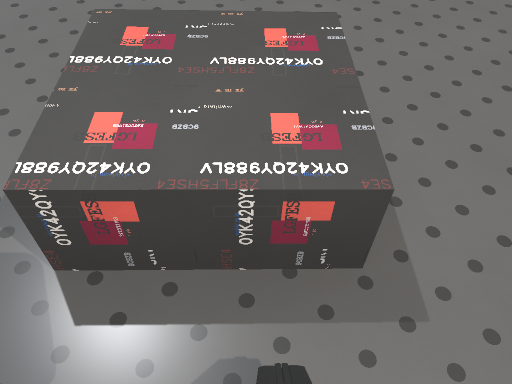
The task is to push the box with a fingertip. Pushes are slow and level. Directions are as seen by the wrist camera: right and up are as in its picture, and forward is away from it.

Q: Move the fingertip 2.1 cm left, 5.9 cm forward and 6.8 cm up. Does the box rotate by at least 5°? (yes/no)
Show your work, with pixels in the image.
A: The push goes from [280, 376] to [219, 143].
In the image, it goes mostly up.
The center of mass is at [213, 124]. Projected to the push's height, it's at [214, 138].
The push's line passes through the center of mass.
Pushing up, through the center of mass, slides it with almost no turn.
Answer: no

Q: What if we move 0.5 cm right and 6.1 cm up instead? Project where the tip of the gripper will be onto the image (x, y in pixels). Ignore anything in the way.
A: [299, 143]
